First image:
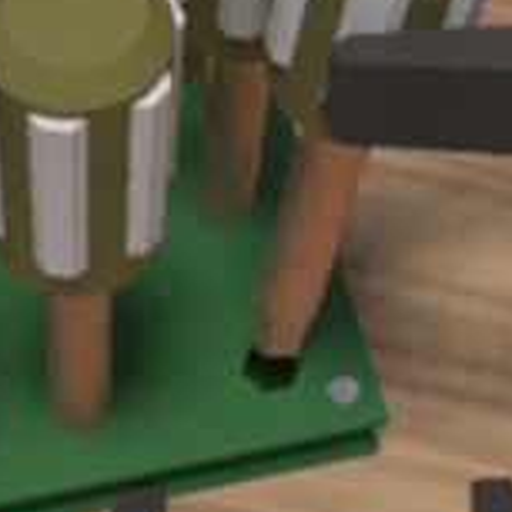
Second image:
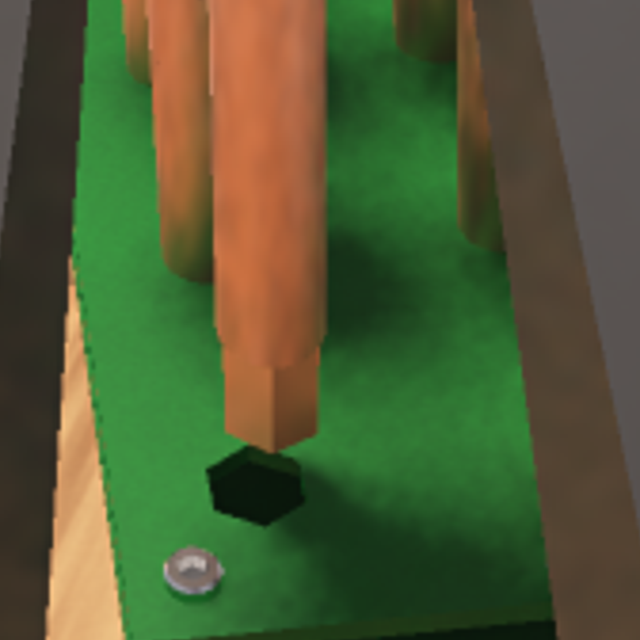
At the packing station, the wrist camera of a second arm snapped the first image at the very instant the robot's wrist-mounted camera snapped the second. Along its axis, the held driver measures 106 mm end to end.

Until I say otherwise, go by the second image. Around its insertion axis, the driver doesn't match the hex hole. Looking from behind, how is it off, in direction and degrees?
Clockwise by 8°

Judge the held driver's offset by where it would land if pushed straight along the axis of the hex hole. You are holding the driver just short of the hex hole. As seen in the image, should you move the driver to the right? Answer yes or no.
No

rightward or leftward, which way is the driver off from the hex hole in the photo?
rightward

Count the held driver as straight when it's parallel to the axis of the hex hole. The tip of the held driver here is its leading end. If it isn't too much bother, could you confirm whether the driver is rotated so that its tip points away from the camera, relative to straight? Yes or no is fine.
Yes

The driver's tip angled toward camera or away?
away

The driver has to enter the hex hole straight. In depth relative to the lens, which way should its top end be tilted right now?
Away from the lens
